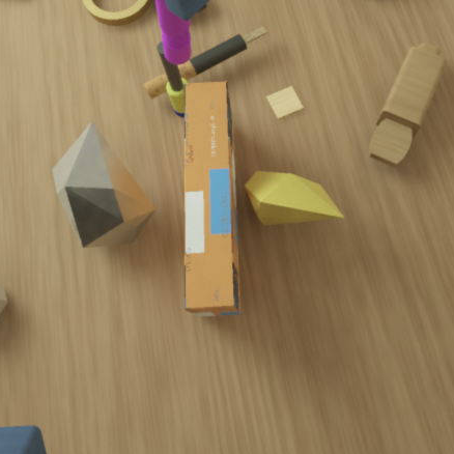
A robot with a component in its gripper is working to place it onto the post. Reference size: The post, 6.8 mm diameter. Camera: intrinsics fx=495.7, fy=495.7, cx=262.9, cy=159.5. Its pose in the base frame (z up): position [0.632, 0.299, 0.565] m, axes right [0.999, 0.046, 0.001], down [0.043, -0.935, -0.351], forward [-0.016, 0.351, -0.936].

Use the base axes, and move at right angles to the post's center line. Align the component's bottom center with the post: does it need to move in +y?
Yes
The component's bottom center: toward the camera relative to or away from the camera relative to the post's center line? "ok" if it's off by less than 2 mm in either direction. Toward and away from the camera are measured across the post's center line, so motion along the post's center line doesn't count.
Toward
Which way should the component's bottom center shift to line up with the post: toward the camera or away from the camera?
Away
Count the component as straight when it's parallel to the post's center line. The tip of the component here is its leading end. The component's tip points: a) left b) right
a
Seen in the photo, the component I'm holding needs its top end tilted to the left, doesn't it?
Yes
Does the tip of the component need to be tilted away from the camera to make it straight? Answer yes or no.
no
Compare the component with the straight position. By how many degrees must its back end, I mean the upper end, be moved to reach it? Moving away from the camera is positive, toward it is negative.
+7°
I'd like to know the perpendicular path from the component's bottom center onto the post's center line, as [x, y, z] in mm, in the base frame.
[-9.4, 10.8, 0.0]
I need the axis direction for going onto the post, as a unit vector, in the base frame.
[0.00, 0.00, -1.00]
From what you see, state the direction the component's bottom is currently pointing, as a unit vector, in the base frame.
[-0.12, 0.09, -0.99]
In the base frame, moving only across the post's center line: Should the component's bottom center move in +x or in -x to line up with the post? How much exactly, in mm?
-x, 9.4 mm
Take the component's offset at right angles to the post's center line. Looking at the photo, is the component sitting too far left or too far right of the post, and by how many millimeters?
Too far right, 4.9 mm
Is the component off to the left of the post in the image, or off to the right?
It's off to the right.
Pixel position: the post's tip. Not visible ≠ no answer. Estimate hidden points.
(164,47)
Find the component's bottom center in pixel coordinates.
(177,53)
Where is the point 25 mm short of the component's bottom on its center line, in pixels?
(174,21)
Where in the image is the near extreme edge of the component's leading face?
(181,64)
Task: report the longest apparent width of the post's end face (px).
15 px
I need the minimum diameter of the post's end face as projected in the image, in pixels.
13 px
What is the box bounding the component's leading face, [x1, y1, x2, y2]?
[164, 41, 191, 65]
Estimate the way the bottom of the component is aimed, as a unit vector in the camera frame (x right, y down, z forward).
[-0.12, 0.26, 0.96]
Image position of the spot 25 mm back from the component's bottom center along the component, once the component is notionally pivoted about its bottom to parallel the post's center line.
(167,16)
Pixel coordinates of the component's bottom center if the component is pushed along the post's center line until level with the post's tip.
(182,68)
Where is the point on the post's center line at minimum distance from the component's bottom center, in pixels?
(158,30)
